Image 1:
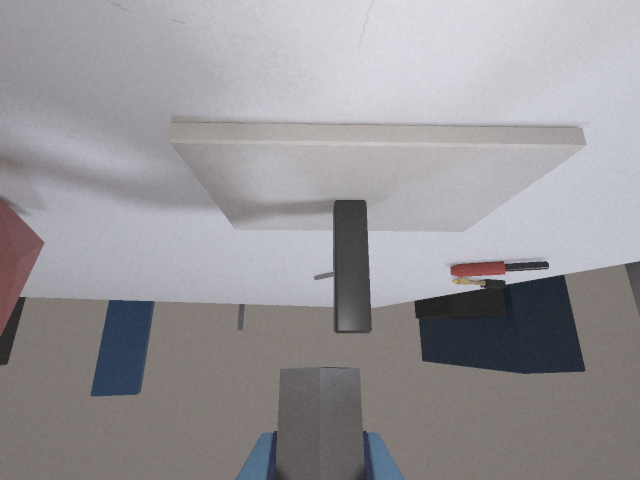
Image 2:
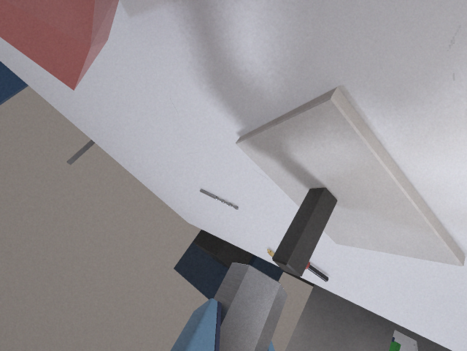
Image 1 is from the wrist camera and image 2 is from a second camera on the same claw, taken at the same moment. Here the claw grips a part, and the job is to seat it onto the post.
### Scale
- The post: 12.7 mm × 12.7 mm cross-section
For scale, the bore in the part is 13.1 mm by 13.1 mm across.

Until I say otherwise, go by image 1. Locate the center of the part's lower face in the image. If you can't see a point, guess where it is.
(320, 369)
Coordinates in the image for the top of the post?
(352, 333)
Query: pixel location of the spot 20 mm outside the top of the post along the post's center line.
(353, 393)
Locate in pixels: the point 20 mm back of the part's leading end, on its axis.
(320, 435)
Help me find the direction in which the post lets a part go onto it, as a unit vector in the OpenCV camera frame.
[0.00, -0.96, 0.30]
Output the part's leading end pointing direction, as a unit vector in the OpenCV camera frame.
[0.00, -0.91, 0.42]
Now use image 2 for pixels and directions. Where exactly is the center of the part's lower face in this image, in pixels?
(259, 278)
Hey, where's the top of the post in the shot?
(285, 268)
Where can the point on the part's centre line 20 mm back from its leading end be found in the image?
(240, 320)
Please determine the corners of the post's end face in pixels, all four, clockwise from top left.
(272, 260), (285, 265), (299, 276), (285, 271)
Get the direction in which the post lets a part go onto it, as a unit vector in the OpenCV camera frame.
[0.55, -0.75, 0.38]
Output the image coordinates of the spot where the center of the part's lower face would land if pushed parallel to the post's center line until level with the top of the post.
(271, 256)
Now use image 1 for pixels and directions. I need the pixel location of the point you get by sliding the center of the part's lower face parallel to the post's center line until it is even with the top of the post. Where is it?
(320, 333)
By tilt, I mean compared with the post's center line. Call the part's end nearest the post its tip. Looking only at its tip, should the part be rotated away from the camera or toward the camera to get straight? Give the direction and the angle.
Toward the camera, 8°
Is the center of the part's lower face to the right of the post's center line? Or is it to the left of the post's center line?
left
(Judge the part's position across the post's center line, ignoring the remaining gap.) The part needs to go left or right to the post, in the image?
Right
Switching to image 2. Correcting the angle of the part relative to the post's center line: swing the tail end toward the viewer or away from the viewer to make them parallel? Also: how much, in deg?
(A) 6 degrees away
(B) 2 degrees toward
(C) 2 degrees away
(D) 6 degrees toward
A
